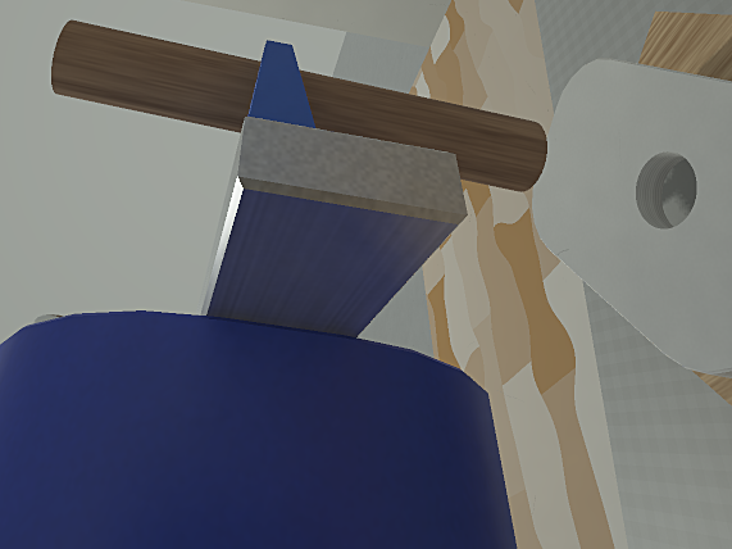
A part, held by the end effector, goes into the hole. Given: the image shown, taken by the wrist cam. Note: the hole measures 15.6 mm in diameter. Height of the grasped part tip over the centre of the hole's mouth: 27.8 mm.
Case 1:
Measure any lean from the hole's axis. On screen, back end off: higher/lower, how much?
Higher, 1.7°

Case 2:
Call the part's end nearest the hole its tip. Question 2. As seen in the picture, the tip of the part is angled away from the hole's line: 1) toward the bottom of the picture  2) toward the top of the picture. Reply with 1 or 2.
1

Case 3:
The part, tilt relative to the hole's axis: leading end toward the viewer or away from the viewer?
Away

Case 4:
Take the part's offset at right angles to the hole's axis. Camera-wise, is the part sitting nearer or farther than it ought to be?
farther
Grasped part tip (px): [525, 156]
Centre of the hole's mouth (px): [664, 189]
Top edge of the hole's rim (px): [670, 151]
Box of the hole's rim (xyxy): [635, 151, 696, 228]
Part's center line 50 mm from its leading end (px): [287, 105]
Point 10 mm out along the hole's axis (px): [616, 181]
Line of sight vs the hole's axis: 51.2°
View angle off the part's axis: 60.5°
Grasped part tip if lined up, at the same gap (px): [530, 165]
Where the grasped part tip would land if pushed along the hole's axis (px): [655, 180]
